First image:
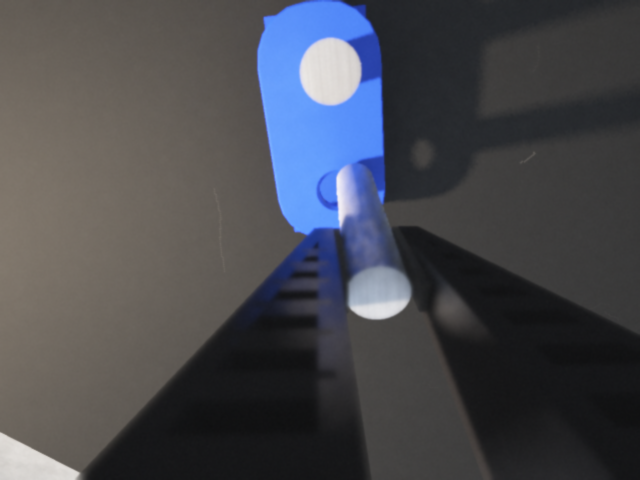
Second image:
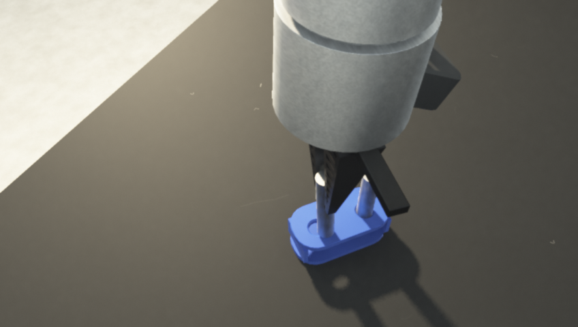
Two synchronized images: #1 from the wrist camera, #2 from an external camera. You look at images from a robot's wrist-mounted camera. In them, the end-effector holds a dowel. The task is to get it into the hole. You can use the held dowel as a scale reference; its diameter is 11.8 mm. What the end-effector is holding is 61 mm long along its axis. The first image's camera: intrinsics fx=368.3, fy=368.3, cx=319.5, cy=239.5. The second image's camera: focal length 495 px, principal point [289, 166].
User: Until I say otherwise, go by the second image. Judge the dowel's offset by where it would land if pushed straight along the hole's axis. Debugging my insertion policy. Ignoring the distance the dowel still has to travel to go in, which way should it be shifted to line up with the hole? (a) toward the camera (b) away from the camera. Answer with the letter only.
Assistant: b
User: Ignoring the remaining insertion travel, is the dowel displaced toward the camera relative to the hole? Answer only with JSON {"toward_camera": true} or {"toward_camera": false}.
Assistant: {"toward_camera": true}
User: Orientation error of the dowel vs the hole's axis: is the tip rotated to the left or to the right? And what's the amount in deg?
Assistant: 3° right
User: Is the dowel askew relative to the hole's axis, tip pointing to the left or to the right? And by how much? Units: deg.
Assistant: 3° right
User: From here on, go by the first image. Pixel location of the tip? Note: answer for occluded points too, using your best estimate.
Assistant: [354, 180]
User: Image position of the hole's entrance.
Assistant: [337, 190]
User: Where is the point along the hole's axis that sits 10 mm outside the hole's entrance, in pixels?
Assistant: [338, 200]
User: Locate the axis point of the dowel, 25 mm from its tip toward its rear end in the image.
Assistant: [361, 212]
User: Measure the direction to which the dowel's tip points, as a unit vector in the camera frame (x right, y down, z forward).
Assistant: [0.01, -0.48, 0.88]
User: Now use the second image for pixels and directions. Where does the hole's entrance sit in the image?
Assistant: [317, 227]
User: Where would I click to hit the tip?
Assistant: [325, 230]
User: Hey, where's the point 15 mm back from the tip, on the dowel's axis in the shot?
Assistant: [325, 218]
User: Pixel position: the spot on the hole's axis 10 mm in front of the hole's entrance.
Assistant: [318, 219]
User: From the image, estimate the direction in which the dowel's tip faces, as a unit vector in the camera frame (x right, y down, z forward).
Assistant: [0.06, 0.62, 0.78]
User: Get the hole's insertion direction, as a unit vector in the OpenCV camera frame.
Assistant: [0.00, 0.62, 0.78]
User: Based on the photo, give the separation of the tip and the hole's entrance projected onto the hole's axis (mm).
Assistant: 2.3
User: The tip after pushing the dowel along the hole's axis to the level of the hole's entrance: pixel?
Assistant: [325, 232]
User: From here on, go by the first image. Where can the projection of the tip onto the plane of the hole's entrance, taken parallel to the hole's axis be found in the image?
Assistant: [354, 178]
